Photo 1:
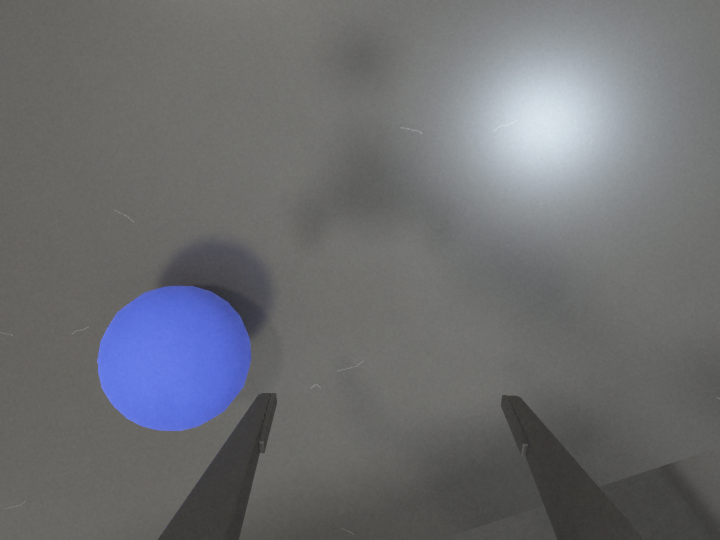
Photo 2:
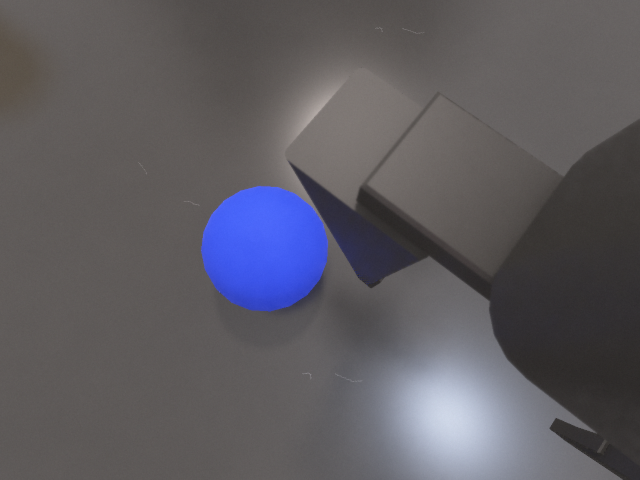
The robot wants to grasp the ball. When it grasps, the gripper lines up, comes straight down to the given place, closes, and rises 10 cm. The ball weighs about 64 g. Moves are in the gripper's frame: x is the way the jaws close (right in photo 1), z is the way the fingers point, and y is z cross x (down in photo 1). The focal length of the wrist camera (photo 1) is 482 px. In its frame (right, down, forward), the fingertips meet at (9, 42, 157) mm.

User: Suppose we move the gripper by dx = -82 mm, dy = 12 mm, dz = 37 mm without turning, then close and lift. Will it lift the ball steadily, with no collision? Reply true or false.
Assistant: true

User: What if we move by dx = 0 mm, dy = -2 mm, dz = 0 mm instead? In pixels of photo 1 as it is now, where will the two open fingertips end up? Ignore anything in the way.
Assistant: (276, 393) and (501, 395)

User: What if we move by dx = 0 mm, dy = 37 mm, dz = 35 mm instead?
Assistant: (295, 416) and (468, 418)
